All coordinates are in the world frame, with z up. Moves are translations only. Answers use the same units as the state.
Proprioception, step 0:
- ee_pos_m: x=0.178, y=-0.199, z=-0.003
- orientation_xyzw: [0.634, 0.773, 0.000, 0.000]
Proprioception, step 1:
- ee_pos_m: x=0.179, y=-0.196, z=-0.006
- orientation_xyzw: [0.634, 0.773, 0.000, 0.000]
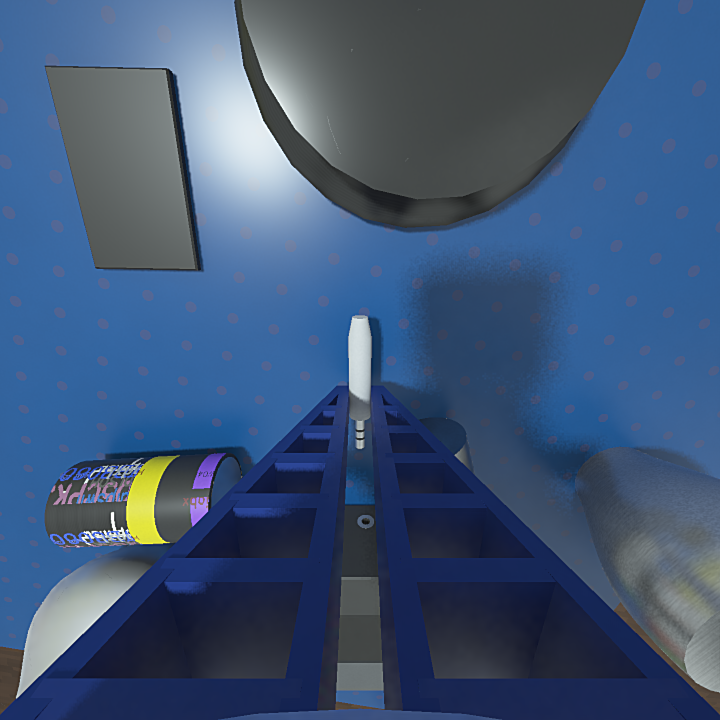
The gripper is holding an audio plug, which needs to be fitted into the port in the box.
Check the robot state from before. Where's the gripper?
x=0.179, y=-0.196, z=-0.006

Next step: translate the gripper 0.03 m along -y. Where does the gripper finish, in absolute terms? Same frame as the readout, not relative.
x=0.179, y=-0.226, z=-0.006

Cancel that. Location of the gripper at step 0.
x=0.178, y=-0.199, z=-0.003
